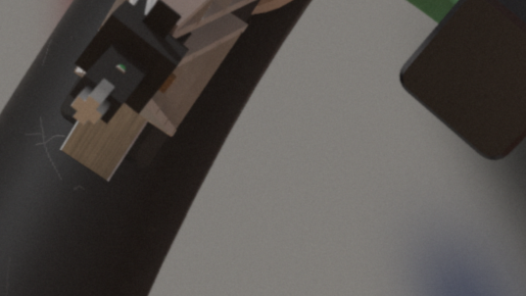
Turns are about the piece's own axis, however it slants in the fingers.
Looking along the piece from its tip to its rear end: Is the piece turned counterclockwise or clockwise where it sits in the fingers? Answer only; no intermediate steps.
Clockwise
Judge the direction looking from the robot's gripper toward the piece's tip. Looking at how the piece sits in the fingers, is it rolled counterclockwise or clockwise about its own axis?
Counterclockwise
